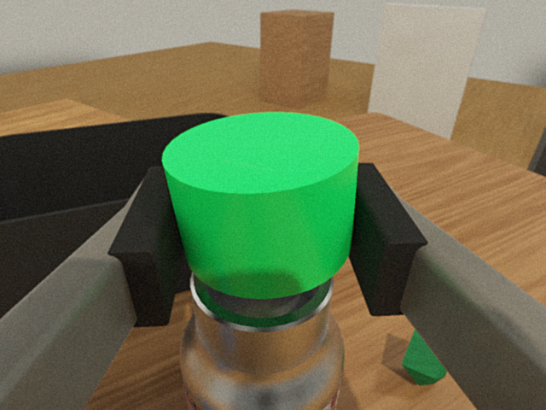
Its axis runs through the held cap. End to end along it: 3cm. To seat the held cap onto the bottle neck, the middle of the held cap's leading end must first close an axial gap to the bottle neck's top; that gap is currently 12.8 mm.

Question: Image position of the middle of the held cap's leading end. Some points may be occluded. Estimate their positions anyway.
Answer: [267, 237]
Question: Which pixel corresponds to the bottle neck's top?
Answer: [262, 271]
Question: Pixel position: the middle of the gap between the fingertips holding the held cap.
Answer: [263, 197]
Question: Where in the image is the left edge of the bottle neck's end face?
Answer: [194, 271]
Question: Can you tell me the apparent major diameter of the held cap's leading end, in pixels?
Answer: 166 px
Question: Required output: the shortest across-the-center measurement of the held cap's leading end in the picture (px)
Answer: 103 px
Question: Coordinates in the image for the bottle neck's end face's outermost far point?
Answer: [263, 231]
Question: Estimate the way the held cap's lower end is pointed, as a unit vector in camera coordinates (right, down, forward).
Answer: [0.06, 0.84, 0.54]
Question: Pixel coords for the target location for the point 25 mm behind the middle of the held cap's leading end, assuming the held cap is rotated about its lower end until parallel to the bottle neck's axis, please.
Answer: [268, 160]
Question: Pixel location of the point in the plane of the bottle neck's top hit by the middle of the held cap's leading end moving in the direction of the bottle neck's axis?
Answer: [267, 269]
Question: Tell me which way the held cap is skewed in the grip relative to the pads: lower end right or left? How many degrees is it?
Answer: right, 4°
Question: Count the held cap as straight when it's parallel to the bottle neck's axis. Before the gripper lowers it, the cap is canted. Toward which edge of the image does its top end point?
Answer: Left
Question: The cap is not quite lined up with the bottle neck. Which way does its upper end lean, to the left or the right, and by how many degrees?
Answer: To the left, 4°
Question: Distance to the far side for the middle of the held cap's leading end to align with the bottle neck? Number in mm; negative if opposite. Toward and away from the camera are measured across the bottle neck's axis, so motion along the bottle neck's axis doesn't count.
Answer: -1
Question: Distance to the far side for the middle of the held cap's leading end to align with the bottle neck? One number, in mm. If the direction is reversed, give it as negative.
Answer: -1
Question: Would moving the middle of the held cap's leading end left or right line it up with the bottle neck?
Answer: left
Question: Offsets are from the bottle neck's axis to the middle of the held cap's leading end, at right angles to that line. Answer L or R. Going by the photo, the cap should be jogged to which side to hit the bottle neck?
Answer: L
